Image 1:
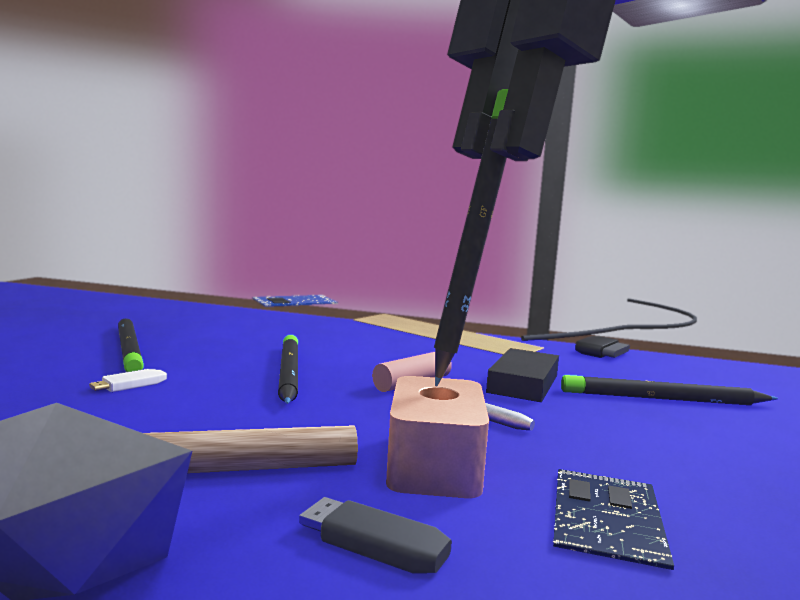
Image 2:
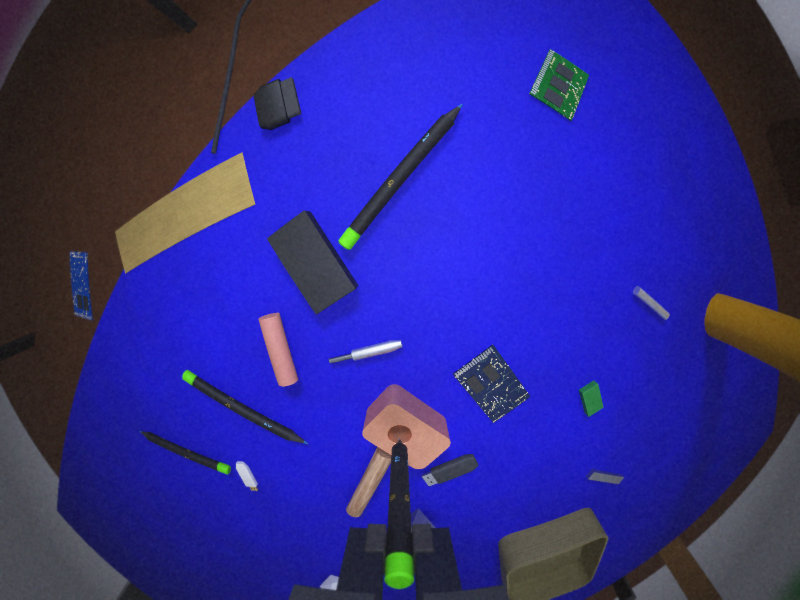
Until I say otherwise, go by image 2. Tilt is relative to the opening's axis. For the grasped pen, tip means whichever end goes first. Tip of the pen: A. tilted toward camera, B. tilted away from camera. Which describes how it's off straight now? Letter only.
B
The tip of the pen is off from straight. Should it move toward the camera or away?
toward
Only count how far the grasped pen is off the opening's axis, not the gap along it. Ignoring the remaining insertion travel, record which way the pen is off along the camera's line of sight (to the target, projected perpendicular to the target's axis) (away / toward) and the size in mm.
Away, 1.7 mm
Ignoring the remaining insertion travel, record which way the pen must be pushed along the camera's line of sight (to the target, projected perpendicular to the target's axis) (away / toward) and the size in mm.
Toward, 1.7 mm
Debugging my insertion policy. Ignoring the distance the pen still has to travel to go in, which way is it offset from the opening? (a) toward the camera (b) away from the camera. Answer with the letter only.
b
